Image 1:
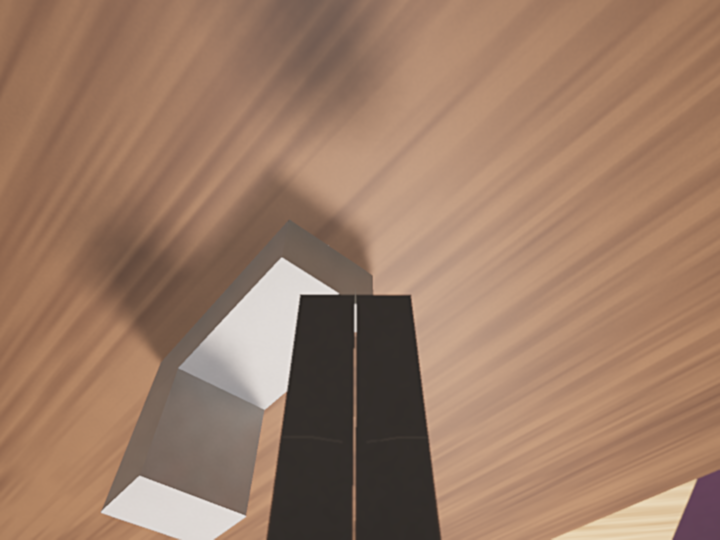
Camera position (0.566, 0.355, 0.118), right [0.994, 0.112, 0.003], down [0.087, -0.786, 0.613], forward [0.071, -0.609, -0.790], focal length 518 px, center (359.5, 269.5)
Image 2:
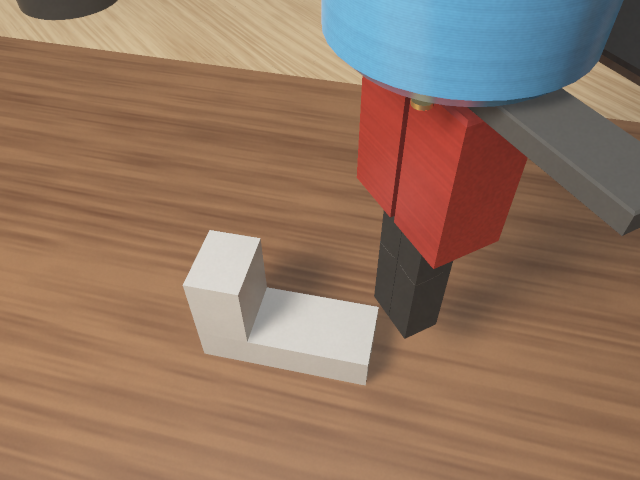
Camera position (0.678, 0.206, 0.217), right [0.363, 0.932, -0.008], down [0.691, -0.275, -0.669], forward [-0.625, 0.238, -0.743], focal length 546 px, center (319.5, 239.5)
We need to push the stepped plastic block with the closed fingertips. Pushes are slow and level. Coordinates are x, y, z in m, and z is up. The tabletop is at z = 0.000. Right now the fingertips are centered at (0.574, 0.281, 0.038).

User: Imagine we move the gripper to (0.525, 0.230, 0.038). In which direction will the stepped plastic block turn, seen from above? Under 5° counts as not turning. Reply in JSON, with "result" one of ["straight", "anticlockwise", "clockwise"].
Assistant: {"result": "anticlockwise"}

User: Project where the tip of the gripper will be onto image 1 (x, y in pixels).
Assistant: (150, 445)
